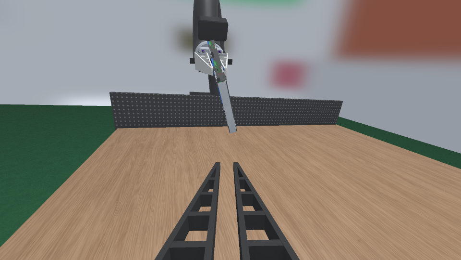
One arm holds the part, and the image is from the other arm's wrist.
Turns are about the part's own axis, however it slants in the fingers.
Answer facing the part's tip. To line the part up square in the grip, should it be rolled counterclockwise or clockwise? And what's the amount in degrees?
16° clockwise
